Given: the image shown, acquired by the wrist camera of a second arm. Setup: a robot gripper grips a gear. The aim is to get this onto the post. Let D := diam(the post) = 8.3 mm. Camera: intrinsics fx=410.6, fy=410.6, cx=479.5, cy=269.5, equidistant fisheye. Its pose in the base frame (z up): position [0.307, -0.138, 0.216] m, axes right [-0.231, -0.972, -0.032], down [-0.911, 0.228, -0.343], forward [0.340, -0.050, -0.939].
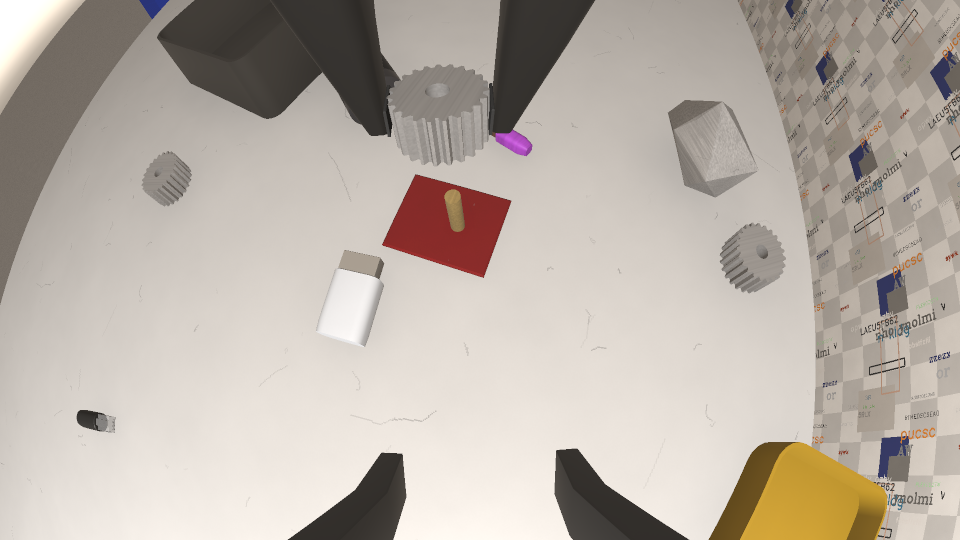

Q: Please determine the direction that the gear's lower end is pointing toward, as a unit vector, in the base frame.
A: [-0.17, 0.05, -0.98]

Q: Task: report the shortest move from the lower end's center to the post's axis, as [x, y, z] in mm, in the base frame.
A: [-2.4, 0.8, 0.0]

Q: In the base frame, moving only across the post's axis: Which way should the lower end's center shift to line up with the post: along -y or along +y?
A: +y

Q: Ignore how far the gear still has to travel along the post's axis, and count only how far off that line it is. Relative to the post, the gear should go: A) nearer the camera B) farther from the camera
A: A

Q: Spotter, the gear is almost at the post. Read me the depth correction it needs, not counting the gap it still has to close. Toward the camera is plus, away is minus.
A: +2.5 mm

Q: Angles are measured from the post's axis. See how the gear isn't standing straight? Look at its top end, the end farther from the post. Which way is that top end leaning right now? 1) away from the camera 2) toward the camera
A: 1

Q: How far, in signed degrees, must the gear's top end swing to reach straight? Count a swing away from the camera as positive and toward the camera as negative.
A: -10°

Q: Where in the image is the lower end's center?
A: (442, 133)

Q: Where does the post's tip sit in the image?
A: (452, 196)

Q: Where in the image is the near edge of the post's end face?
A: (453, 203)

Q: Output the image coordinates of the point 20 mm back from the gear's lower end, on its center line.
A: (438, 94)

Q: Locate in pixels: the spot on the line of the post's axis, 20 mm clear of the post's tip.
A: (448, 174)

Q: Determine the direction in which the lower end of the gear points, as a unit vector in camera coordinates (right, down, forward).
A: [0.03, 0.50, 0.87]

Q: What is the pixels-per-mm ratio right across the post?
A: 2.0

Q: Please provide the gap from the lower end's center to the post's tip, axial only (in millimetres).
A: 47.5 mm

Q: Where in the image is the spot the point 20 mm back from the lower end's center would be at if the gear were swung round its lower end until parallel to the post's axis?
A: (437, 100)

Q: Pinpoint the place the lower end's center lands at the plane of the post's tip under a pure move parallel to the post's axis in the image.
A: (453, 192)
